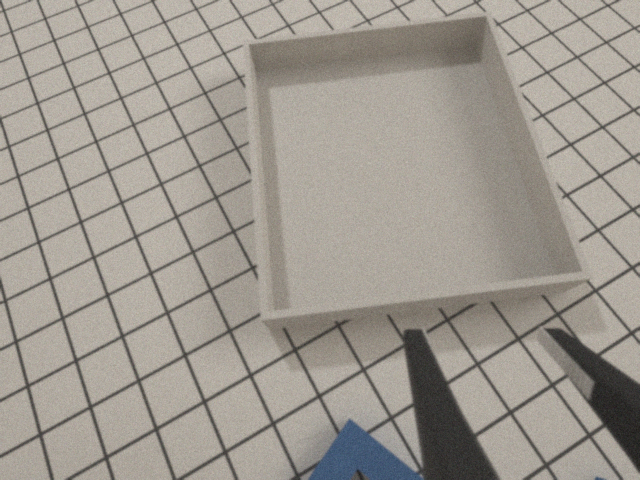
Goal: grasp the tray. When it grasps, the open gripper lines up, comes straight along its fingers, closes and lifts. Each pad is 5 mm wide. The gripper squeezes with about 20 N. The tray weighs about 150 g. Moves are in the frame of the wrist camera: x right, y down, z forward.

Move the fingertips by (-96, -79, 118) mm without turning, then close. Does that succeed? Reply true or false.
true

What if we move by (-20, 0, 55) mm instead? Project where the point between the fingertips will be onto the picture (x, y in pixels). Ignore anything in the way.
(393, 308)

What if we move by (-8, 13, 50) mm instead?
(421, 338)
